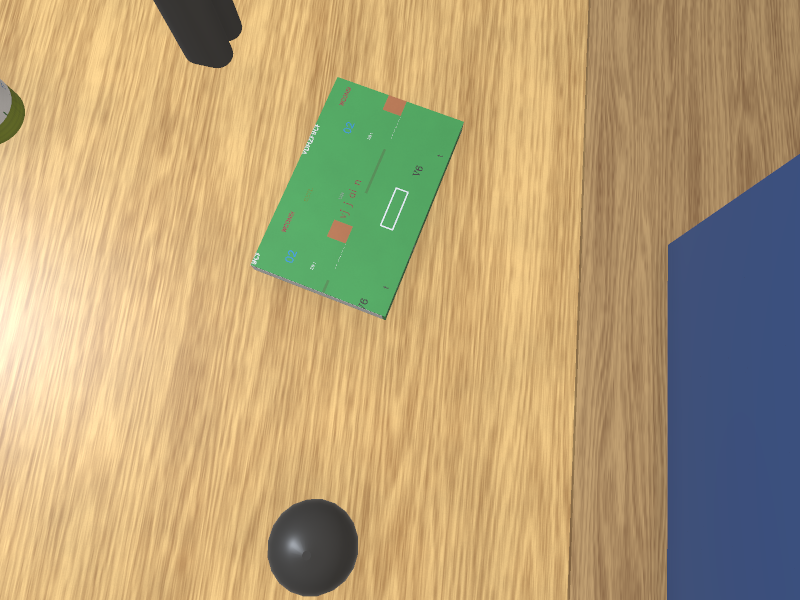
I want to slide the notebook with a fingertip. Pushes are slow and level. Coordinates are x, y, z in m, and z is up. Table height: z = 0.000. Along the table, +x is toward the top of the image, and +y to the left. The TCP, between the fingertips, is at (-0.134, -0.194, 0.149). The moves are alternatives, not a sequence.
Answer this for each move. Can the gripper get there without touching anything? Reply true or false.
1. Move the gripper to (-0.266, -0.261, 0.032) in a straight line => true
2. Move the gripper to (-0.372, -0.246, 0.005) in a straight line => false
